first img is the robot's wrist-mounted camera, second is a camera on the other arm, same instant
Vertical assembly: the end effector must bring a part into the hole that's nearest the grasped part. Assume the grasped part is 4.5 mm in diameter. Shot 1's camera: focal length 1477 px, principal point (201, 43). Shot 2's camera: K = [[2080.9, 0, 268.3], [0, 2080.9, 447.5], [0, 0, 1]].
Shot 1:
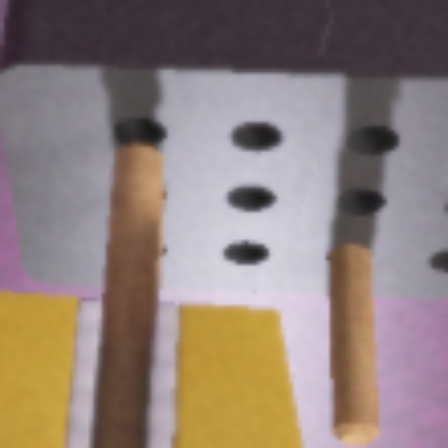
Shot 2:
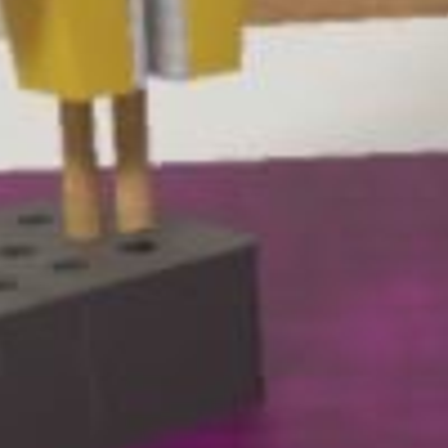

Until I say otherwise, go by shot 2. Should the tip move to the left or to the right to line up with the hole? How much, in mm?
0.1 mm right
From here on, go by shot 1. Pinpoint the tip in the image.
(138, 151)
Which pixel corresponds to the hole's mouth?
(140, 132)
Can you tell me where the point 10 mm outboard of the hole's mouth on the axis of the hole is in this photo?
(133, 227)
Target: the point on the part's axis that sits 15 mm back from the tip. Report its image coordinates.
(128, 301)
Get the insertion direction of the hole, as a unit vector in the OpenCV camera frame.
[0.03, -0.79, 0.61]
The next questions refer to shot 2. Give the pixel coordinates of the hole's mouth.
(138, 247)
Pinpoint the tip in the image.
(137, 231)
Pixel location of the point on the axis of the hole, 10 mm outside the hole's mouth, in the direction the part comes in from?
(133, 167)
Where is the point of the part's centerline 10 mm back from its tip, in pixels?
(131, 150)
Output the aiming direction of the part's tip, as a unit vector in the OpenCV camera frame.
[0.04, 0.94, 0.35]
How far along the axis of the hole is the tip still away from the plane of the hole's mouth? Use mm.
2.0 mm
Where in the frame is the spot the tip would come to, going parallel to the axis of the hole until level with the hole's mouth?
(138, 247)
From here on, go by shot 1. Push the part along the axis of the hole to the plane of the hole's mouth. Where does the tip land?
(140, 133)
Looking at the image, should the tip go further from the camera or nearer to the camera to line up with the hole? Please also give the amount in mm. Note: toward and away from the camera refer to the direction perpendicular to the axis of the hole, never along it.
0.1 mm nearer
